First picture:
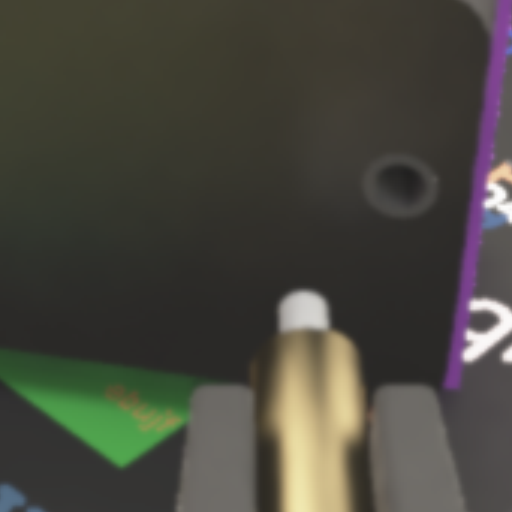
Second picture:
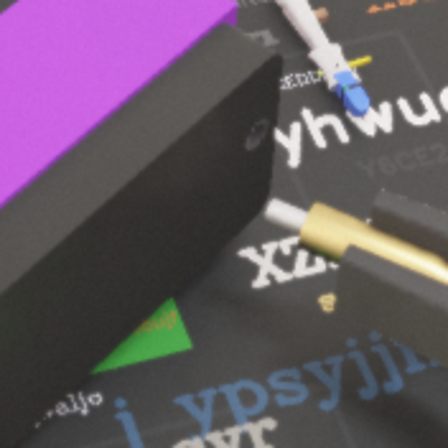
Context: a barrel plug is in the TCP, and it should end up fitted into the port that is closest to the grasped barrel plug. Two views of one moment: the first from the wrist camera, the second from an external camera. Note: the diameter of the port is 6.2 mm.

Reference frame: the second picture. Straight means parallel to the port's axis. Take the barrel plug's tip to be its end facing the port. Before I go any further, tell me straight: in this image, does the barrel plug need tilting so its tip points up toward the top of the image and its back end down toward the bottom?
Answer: Yes
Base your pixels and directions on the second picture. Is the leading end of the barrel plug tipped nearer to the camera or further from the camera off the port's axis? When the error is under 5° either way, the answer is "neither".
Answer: nearer
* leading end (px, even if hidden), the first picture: (302, 306)
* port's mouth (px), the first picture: (400, 186)
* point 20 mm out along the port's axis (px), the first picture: (376, 291)
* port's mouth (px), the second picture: (257, 134)
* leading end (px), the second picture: (267, 208)
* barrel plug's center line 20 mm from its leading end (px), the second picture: (342, 240)
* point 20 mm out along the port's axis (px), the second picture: (323, 176)
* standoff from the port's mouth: 11 mm
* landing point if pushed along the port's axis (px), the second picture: (231, 184)
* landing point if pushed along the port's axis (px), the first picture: (318, 249)
